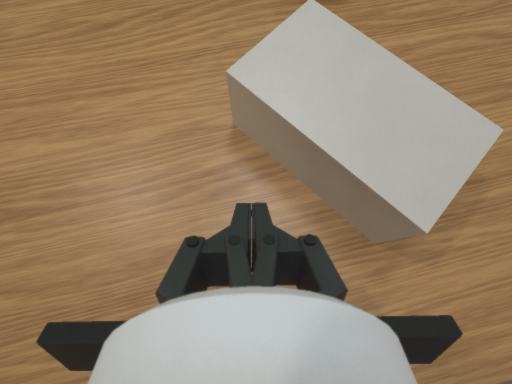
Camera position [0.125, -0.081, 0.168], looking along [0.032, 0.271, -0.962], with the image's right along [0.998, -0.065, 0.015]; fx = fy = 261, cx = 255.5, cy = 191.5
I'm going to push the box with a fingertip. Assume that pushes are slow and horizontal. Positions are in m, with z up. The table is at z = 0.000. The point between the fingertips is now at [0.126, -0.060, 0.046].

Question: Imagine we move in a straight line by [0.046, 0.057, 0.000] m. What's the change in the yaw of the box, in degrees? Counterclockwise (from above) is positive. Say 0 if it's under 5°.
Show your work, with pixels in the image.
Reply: The push goes from [251, 220] to [331, 109].
In the image, it goes mostly up.
The center of mass is at [343, 125]. Projected to the push's height, it's at [356, 106].
The push's line passes left of the center of mass.
Pushing up, left of the center of mass, turns it clockwise.
Answer: -11
